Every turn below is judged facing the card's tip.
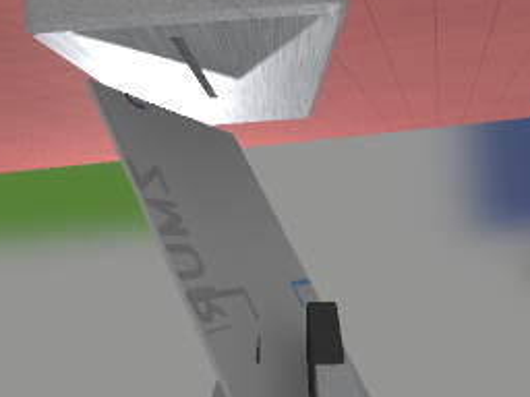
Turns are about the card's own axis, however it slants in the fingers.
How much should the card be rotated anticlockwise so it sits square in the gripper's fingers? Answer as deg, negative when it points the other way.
26
